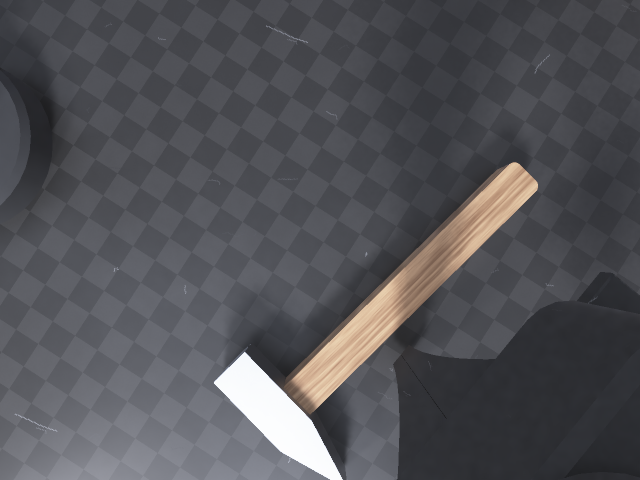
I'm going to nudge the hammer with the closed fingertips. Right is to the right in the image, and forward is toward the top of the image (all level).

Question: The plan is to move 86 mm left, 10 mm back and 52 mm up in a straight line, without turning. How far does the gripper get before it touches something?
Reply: All the way
